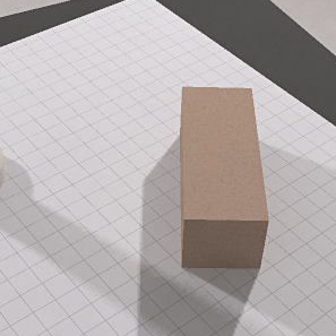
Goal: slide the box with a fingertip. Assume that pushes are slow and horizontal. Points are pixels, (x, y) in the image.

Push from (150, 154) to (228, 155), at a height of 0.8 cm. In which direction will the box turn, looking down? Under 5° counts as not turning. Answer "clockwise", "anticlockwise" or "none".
clockwise
